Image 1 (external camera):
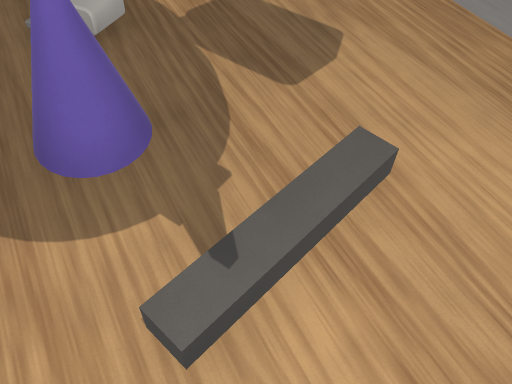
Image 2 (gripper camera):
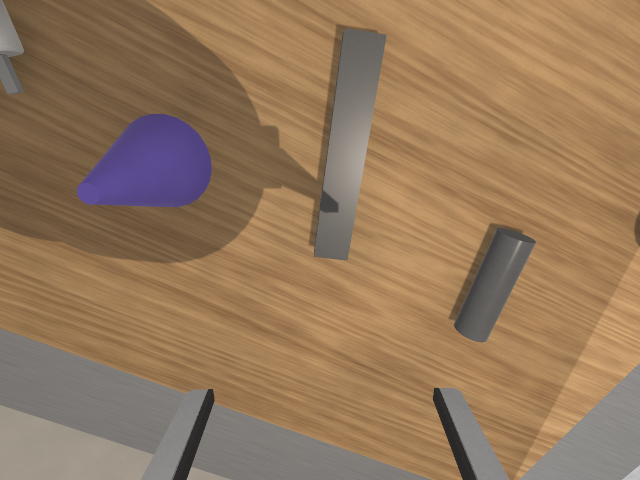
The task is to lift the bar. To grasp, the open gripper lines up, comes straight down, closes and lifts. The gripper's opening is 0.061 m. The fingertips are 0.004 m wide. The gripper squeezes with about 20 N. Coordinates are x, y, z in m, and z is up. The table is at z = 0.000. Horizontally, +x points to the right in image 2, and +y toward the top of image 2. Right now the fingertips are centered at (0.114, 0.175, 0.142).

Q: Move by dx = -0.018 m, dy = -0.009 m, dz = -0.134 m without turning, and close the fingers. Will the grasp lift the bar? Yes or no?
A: No

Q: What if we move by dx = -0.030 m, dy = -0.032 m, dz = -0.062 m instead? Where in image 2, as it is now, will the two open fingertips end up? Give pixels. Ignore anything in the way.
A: (195, 345) and (322, 344)
